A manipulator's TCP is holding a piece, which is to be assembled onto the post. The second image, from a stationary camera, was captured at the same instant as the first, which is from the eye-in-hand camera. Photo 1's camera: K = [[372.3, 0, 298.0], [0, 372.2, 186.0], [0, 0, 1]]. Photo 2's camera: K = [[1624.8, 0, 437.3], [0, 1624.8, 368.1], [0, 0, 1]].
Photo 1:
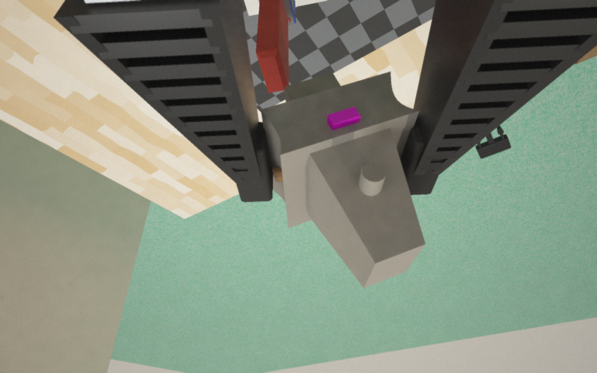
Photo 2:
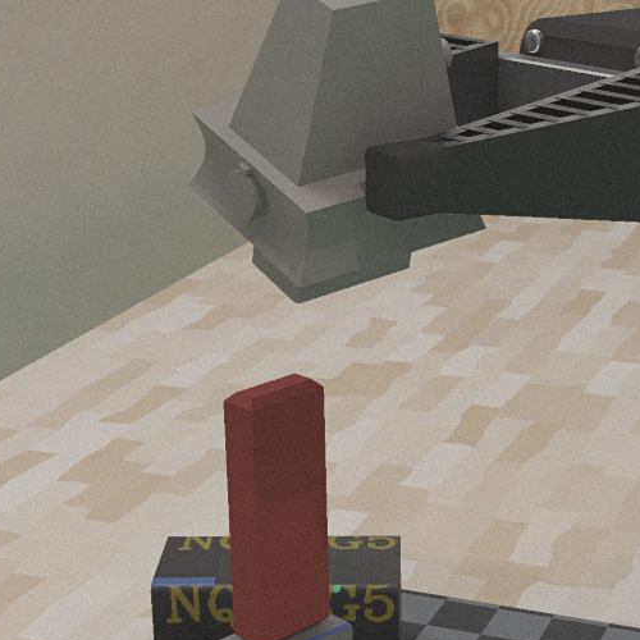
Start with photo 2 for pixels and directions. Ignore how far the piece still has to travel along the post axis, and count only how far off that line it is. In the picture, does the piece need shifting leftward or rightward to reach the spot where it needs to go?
It needs shifting leftward.

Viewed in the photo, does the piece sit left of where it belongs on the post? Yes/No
No

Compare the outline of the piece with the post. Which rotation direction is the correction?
Counterclockwise
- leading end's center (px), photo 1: (309, 109)
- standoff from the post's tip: 28.1 mm
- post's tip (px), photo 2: (273, 385)
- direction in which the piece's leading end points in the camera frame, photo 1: [-0.35, -0.80, 0.48]
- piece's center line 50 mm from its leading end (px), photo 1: (374, 233)
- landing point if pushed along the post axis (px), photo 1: (306, 60)
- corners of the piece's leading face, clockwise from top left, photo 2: (249, 261), (363, 227), (411, 268), (296, 305)
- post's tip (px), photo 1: (273, 74)

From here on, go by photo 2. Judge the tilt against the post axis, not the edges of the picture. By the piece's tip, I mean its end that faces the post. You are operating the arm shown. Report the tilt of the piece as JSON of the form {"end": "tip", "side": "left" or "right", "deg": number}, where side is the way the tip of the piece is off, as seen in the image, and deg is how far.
{"end": "tip", "side": "left", "deg": 6}
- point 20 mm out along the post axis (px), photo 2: (270, 294)
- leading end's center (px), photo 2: (331, 265)
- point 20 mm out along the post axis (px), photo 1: (272, 108)

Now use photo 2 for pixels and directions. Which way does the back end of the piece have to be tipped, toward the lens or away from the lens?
Away from the lens

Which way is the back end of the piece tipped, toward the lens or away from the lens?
Toward the lens
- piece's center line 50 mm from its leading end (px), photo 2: (355, 38)
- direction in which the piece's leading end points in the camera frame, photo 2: [-0.13, 0.79, 0.60]

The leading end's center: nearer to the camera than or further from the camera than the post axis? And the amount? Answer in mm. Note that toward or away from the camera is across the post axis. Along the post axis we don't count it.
nearer, 8.0 mm

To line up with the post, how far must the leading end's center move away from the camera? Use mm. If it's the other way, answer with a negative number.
8.0
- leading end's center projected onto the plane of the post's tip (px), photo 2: (334, 396)
